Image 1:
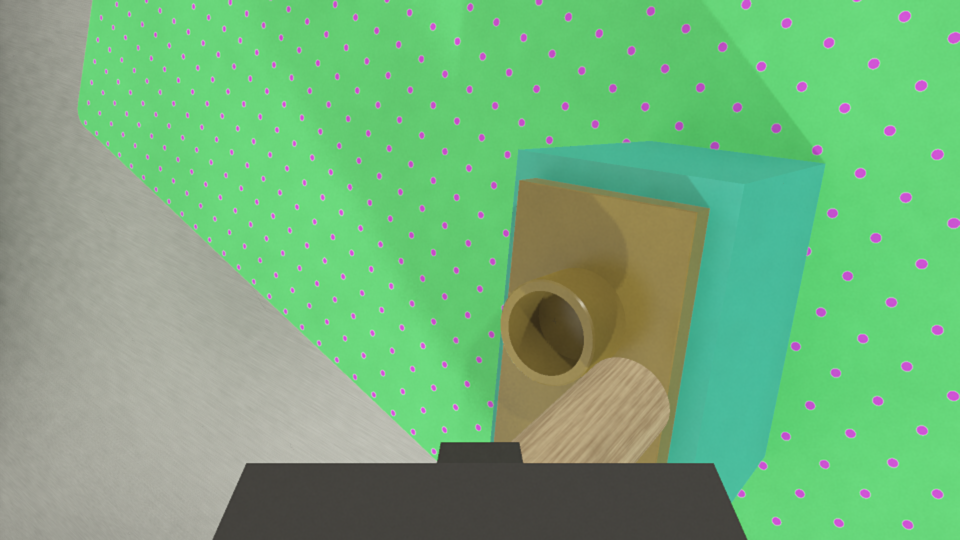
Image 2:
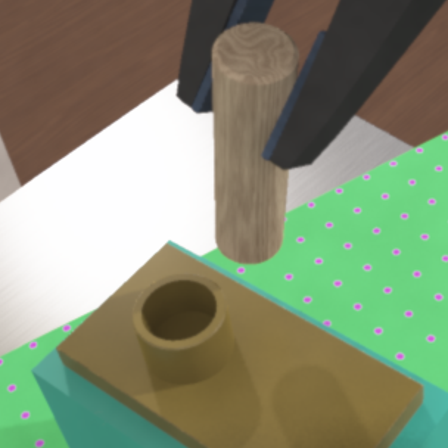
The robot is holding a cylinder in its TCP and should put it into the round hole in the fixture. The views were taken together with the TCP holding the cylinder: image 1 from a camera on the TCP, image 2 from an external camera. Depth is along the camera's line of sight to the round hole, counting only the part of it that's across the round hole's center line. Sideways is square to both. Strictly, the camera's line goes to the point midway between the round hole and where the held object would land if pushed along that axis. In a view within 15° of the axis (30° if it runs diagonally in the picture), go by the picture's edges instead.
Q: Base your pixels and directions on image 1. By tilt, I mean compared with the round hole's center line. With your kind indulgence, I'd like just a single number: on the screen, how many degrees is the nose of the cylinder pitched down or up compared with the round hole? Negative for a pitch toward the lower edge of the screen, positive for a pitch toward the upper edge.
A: +7°
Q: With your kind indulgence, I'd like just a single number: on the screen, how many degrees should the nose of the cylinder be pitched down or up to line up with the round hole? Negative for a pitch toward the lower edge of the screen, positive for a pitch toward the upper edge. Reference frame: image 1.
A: -7°
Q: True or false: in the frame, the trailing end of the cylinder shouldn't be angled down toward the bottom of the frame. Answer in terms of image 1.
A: True
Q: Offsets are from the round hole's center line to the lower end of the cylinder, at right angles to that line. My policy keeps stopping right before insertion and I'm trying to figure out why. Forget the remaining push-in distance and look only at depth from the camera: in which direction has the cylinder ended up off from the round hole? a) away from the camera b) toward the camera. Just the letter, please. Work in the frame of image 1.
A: b
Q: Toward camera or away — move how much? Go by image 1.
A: 13.7 mm away from the camera.
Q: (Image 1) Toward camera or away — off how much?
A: 13.7 mm toward the camera.
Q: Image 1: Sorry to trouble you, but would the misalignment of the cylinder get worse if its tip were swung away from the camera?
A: No
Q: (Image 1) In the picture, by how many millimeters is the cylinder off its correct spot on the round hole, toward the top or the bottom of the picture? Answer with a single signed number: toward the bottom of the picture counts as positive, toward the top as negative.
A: +18.7 mm
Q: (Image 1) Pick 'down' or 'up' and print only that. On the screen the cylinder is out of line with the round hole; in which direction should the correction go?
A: up
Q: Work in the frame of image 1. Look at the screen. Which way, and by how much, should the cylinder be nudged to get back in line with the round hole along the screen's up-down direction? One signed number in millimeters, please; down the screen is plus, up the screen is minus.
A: -18.7 mm
